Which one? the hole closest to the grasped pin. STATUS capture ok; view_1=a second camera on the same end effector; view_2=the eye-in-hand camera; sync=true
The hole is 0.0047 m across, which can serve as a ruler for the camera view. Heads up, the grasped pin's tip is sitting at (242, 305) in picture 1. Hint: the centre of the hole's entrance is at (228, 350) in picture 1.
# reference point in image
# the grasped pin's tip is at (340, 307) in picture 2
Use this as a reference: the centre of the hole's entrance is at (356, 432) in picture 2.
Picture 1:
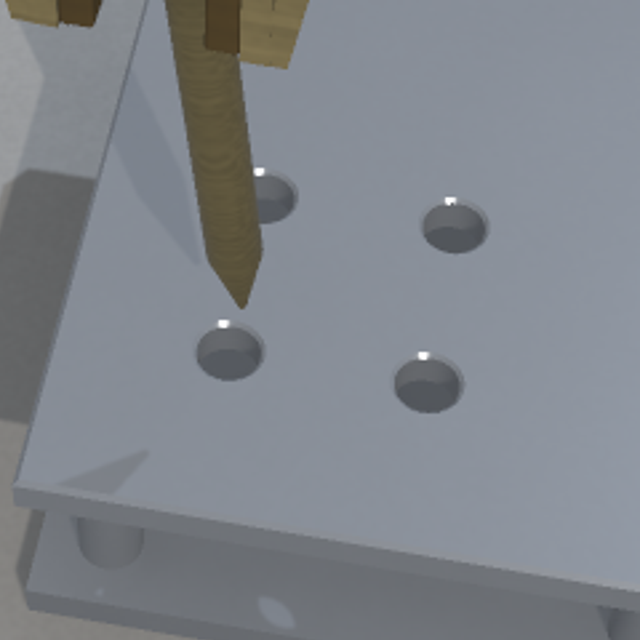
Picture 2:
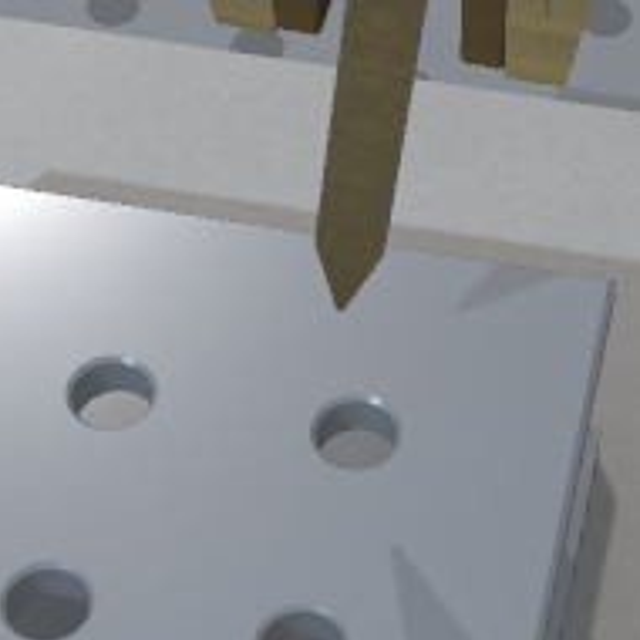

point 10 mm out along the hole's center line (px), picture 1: (232, 263)
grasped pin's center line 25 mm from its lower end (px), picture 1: (202, 33)
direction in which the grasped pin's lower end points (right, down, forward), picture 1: [0.12, 0.49, 0.86]
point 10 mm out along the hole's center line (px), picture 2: (352, 322)
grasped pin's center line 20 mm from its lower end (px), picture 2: (378, 56)
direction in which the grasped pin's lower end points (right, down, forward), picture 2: [-0.12, 0.43, 0.89]
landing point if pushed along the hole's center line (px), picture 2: (344, 399)
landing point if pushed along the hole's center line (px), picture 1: (239, 377)

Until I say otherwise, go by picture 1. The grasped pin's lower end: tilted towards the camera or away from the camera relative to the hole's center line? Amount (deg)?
towards, 1°

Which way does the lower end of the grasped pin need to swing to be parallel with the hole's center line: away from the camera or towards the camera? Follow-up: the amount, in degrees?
away, 1°

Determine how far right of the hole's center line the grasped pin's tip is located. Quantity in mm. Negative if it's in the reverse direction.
0.8

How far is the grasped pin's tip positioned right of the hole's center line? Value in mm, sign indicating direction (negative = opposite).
0.8

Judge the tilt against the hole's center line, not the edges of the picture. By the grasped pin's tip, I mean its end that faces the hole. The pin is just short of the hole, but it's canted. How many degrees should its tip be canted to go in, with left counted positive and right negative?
+7°

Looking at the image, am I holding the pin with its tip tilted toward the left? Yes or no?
No

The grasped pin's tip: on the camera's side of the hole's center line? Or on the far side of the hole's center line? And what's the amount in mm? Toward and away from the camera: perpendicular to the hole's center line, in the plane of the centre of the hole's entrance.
camera's side, 2.3 mm

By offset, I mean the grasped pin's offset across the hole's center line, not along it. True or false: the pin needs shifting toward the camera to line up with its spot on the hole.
False
